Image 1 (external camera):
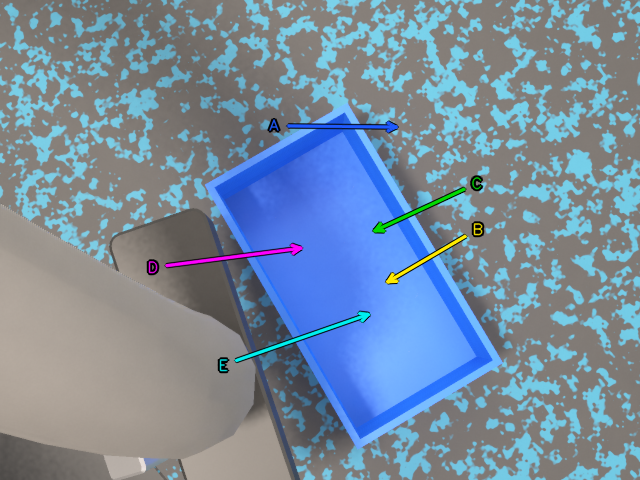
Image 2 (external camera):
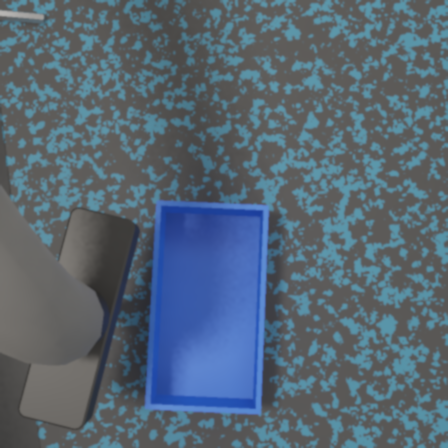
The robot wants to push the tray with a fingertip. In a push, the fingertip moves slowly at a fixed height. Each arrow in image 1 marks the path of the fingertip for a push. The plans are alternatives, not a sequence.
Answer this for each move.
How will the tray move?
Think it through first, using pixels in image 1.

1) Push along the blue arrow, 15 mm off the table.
Center of mass: (350, 276)
Path: (288, 125) to (395, 127)
Looking along the push, its line passes 92 mm left of the center of mass.
Pushing on the left turns it clockwise.
Answer: It slides, and turns clockwise by about 20° (seen from above).

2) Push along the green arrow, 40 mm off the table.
Center of mass: (350, 276)
Path: (464, 189) to (374, 230)
Looking along the push, its line passes 17 mm right of the center of mass.
Pushing on the right turns it counterclockwise.
Answer: It slides, and turns counterclockwise by about 5° (seen from above).

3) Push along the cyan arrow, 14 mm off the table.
Center of mass: (350, 276)
Path: (236, 360) to (368, 314)
Looking along the push, its line passes 25 mm right of the center of mass.
Pushing on the right turns it counterclockwise.
Answer: It slides, and turns counterclockwise by about 20° (seen from above).
